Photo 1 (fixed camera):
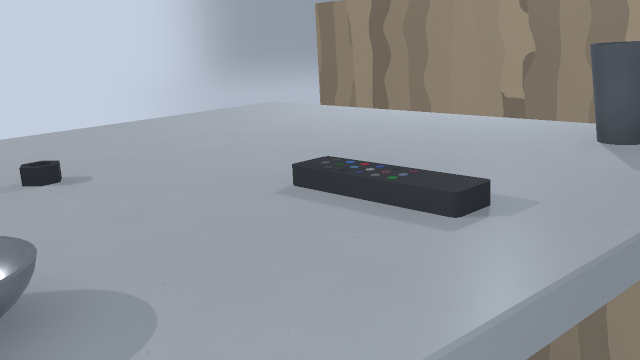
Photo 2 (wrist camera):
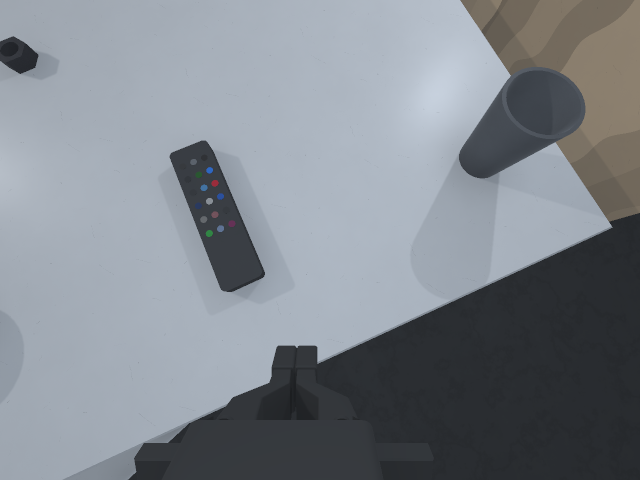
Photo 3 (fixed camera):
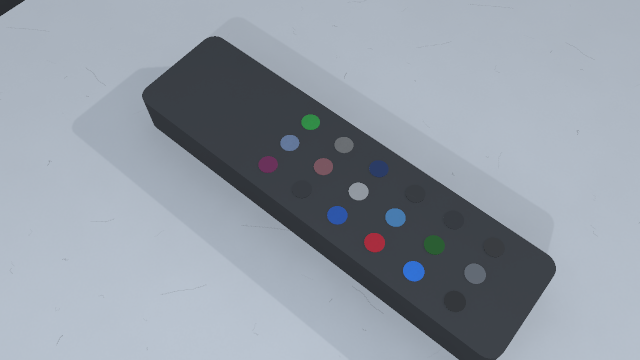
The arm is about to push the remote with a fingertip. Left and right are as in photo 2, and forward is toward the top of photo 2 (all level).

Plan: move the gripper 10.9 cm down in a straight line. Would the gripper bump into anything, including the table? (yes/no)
no
